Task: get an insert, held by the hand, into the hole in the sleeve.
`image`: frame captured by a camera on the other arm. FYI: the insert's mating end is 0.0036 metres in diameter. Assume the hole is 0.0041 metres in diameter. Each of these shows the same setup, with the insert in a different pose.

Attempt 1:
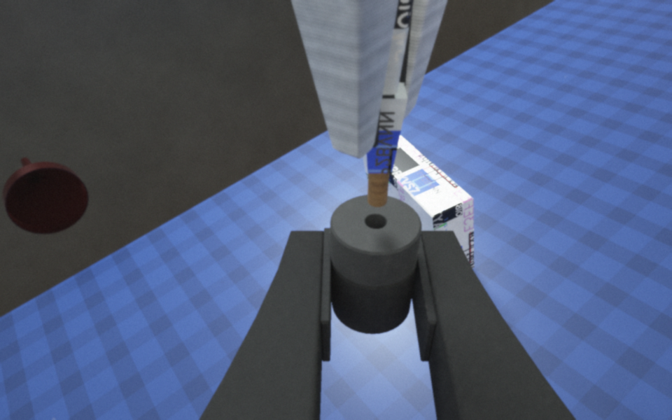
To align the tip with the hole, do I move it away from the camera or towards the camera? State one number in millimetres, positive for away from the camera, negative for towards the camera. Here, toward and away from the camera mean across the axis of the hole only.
0

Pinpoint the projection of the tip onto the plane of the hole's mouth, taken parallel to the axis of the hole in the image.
(375, 221)

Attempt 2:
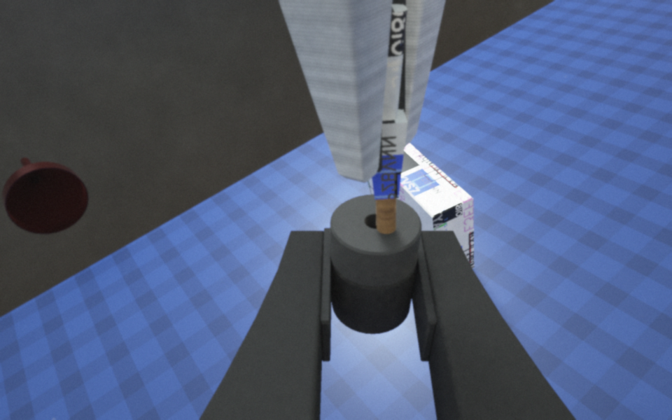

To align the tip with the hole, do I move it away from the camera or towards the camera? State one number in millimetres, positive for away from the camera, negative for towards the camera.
2

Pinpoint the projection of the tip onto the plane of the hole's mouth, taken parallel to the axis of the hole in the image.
(386, 229)

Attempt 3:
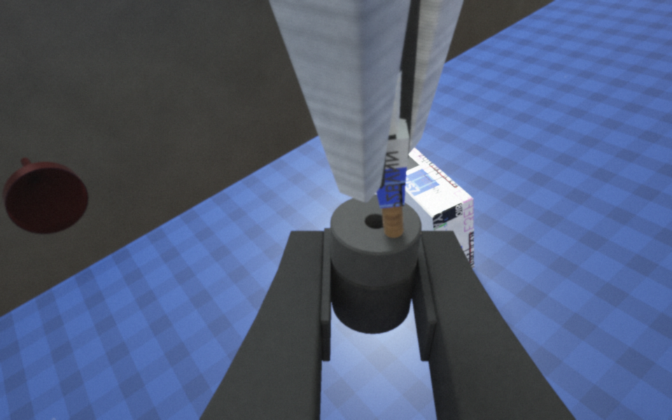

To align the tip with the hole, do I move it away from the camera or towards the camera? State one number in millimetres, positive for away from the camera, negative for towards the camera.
3

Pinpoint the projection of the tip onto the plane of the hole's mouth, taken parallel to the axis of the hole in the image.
(393, 232)

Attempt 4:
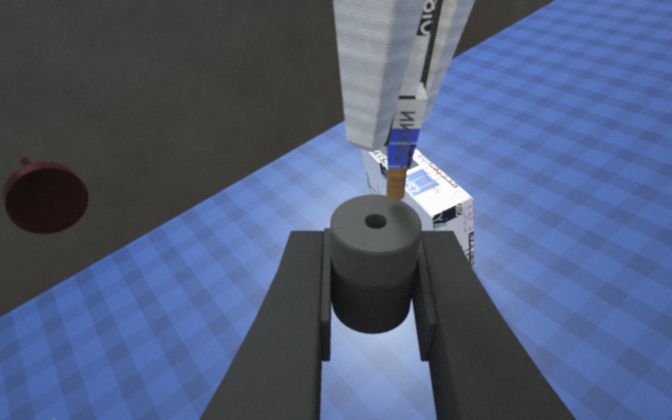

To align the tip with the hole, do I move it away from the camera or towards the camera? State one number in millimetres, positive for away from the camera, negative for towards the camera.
-6

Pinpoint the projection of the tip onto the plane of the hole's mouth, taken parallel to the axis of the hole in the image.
(394, 202)

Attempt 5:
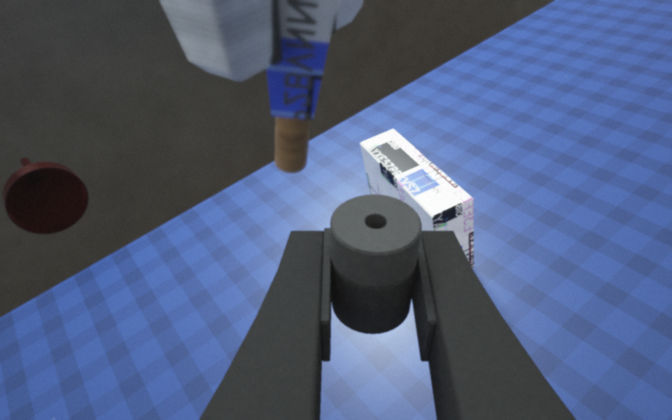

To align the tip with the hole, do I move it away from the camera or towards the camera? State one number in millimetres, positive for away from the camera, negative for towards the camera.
23

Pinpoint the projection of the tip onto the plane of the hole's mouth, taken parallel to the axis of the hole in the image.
(303, 320)

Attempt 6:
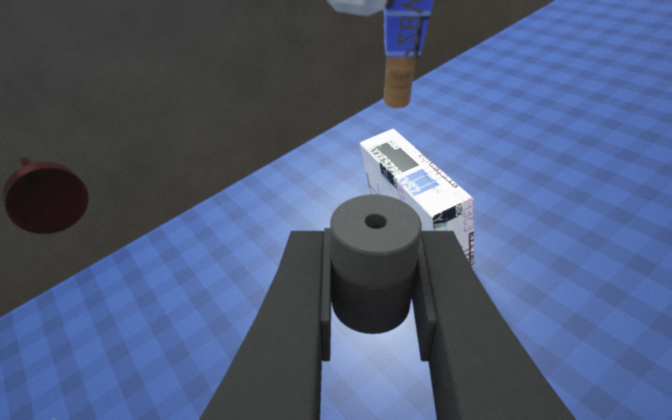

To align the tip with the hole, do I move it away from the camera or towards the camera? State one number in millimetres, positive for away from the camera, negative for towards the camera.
8

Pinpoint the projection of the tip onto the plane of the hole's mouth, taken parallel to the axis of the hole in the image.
(384, 250)

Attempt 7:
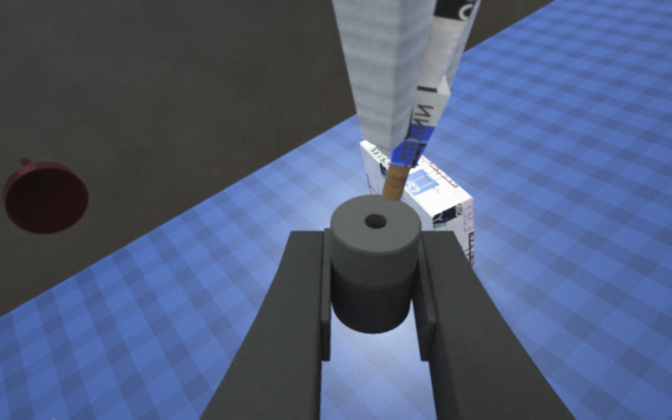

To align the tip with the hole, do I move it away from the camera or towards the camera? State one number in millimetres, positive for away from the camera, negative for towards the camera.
2

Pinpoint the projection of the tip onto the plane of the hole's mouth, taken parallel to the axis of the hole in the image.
(388, 227)

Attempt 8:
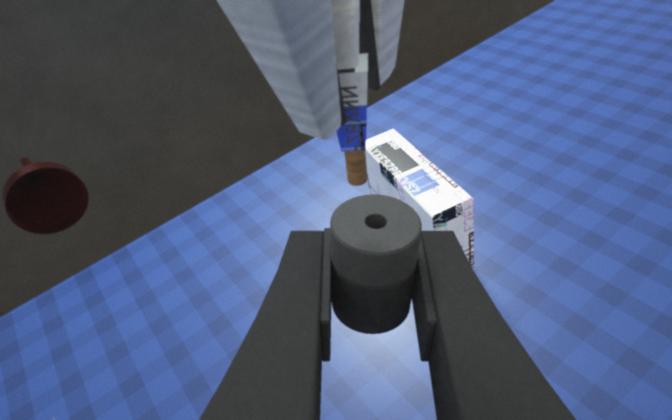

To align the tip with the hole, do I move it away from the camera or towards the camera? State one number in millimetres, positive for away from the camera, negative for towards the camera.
-1

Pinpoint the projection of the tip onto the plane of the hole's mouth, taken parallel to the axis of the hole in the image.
(356, 216)
